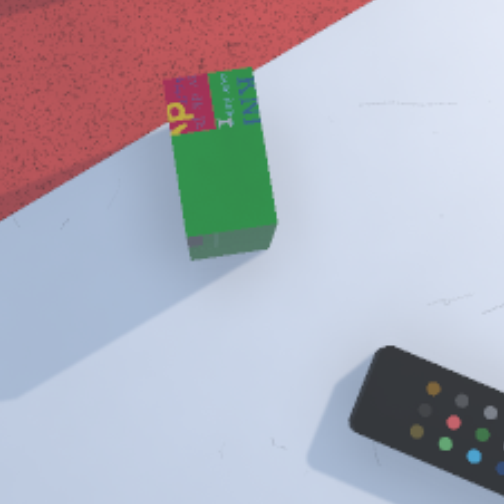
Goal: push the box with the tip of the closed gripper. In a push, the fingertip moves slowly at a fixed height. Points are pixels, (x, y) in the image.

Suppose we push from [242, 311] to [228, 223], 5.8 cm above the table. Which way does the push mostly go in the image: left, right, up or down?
up

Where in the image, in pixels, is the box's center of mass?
[219, 170]

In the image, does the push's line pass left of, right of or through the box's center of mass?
Through it

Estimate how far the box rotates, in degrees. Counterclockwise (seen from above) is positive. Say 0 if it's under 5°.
0
